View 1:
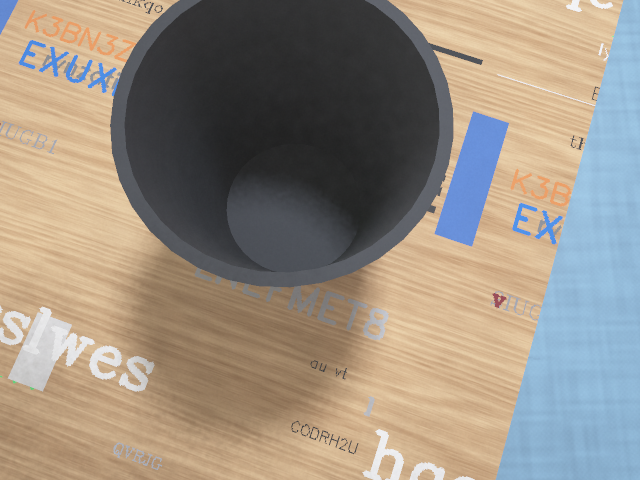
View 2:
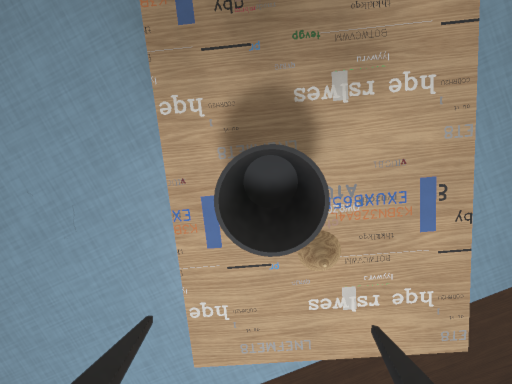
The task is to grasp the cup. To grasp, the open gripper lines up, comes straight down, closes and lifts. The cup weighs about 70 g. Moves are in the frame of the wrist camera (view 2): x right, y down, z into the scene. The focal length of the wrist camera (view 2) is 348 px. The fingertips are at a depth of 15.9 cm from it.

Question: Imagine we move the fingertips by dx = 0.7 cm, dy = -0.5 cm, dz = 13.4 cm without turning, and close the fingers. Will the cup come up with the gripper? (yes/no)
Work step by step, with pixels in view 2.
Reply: Open fingertips: (207, 255) and (326, 259)
Their height above the table: 5.8 cm
Way in: clear.
Between the pads: nothing. They close 1.0 cm to the side of it.
Answer: no
